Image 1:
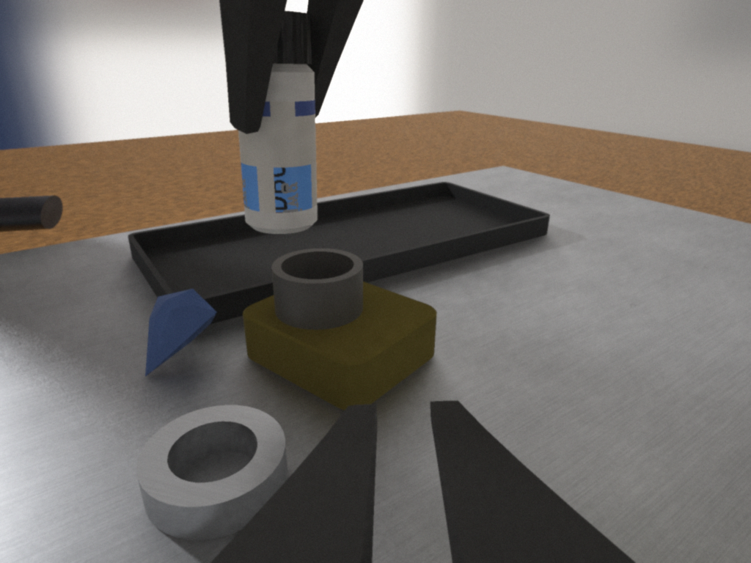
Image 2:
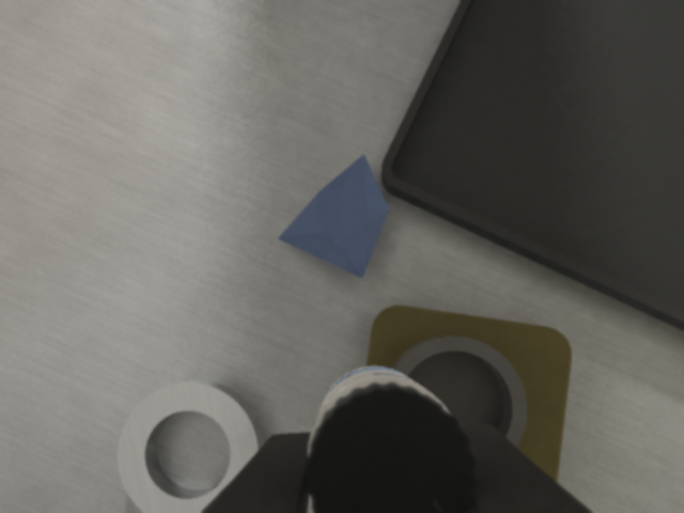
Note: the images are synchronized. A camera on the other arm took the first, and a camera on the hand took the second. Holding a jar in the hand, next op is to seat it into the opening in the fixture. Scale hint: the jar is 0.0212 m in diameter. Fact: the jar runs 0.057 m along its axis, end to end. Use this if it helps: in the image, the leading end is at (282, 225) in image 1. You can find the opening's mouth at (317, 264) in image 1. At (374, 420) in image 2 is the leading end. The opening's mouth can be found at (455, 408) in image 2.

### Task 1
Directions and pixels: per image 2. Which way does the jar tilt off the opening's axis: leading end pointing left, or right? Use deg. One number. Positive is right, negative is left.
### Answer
-2

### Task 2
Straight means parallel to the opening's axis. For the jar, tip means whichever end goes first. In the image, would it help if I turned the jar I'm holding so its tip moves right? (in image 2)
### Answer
Yes

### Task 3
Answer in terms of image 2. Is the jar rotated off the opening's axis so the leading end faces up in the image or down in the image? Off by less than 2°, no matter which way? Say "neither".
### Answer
neither

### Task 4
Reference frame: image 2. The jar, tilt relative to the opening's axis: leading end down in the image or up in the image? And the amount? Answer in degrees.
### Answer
0°

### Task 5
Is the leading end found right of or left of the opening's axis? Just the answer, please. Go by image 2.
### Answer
left

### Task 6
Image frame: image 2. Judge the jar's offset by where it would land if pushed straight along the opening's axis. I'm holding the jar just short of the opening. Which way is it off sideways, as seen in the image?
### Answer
Left.

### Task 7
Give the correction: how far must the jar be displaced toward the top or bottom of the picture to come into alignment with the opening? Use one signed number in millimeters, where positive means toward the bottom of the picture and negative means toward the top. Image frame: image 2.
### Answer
-1 mm

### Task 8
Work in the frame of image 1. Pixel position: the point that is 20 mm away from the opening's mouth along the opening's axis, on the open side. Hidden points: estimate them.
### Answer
(315, 207)

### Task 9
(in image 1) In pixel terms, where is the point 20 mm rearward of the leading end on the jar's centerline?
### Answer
(278, 157)

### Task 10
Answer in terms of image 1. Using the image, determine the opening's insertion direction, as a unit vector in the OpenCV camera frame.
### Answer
[-0.01, 0.91, 0.42]

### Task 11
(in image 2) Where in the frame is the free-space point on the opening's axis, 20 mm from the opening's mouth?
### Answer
(466, 418)

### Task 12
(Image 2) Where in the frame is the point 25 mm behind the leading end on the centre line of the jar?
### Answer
(379, 438)

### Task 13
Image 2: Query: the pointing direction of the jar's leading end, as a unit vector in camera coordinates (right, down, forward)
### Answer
[0.01, 0.11, 0.99]

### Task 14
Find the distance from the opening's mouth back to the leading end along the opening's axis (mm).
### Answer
19

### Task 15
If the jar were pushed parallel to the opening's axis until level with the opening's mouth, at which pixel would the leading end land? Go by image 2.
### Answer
(374, 410)

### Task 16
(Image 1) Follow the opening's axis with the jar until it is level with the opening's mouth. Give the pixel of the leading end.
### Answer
(286, 283)
